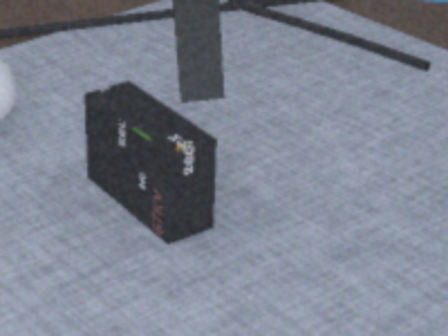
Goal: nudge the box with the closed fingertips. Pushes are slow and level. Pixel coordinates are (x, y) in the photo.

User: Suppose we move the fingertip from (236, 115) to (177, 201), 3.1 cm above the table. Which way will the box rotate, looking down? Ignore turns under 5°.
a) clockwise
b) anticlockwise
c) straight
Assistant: a
